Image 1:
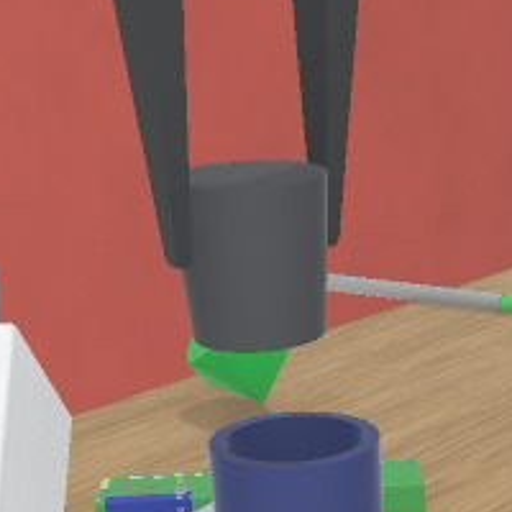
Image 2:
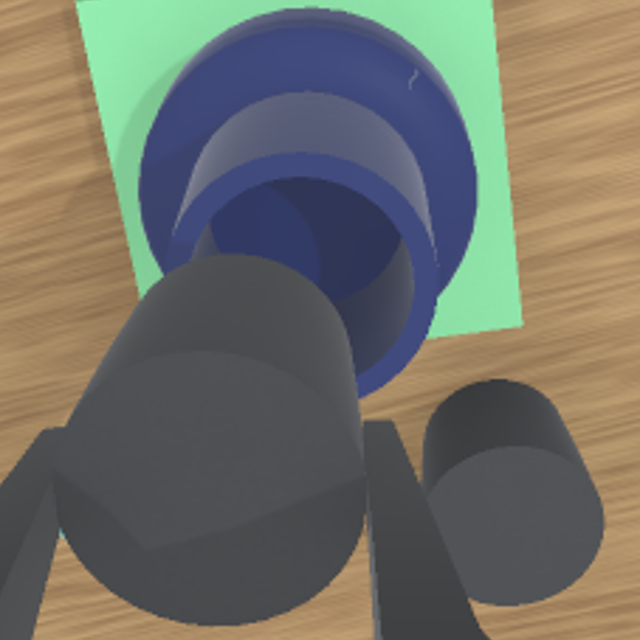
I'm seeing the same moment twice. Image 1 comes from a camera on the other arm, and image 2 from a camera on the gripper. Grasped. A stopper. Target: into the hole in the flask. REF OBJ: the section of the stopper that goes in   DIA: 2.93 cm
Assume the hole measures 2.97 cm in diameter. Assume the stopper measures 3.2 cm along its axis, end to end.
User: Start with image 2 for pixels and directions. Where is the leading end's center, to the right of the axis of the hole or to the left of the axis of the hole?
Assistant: left
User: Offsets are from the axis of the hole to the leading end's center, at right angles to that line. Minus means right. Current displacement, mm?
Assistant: 7 mm
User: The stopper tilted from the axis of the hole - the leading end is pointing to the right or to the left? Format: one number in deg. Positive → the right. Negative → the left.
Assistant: 1
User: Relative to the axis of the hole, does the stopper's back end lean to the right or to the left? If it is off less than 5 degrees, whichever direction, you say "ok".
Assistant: ok
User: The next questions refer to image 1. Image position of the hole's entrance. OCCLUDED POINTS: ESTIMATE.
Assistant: [294, 438]
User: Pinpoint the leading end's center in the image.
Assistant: [259, 333]
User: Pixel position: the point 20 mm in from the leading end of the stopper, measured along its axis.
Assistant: [252, 235]
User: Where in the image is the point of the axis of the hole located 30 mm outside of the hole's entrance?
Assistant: [285, 299]
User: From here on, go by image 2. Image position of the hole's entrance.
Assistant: [301, 286]
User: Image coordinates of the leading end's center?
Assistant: [237, 361]
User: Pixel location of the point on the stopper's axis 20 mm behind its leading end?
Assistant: [221, 439]
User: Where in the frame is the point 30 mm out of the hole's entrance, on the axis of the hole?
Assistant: [294, 378]
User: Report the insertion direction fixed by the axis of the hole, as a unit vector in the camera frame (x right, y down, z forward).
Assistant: [0.01, -0.45, 0.89]
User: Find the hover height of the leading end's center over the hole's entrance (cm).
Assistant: 2.4
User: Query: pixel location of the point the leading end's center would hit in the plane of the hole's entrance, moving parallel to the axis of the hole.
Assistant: [249, 289]
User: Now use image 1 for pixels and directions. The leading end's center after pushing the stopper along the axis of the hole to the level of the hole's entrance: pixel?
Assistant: [267, 445]
